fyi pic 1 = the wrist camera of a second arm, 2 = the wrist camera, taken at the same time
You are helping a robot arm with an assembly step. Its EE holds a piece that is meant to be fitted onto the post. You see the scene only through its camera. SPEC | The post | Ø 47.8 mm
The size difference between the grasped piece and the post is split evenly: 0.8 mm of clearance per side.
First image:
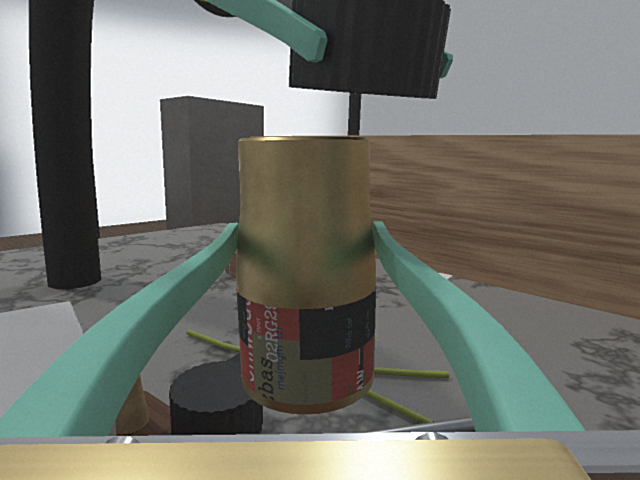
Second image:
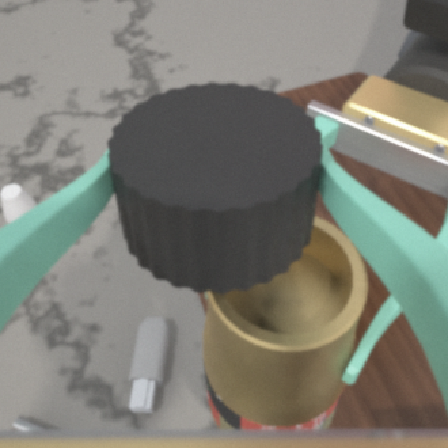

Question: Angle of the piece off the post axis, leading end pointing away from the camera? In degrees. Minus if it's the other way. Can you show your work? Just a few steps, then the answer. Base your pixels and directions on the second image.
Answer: Leading end at (218, 217)
20 mm back along its center line: (216, 162)
If it were straight, that would be at (215, 170)
The difference has a component of 8.7 px farther from the camera
At about 2.89 px/mm, that's 8.7 / 2.89 = 3.0 mm
Its tail end leans asin(3.0 / 20) = 9° that way, so its leading end points closer to the camera
=> -9

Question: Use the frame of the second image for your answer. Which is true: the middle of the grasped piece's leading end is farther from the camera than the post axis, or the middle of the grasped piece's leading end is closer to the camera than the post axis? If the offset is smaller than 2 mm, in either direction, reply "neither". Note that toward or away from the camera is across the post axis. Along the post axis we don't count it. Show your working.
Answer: The second image: leading end at (218, 217), post at (286, 271)
The first image: leading end at (361, 93), post at (304, 138)
Let g be the gap along the axis, d the offset away from the second image's camera, and s the offset to the right in the second image
s ≈ -20.2 mm
In the second image it looks 12.3 mm out along the axis: 0.52 g + 0.85 d + 0.1 s = 12.3
In the first image it looks 15.9 mm out along the axis: 1.0 g + 0.02 d + 0.01 s = 15.9
Solving: g = 16.0 mm, d = 7.1 mm
=> Farther
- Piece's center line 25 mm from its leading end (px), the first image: (369, 16)
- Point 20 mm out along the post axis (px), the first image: (303, 80)
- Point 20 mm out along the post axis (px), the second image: (291, 232)
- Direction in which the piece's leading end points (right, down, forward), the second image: [0.01, 0.76, 0.65]
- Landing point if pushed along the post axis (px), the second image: (219, 248)
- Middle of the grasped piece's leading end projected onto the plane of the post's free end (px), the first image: (360, 138)
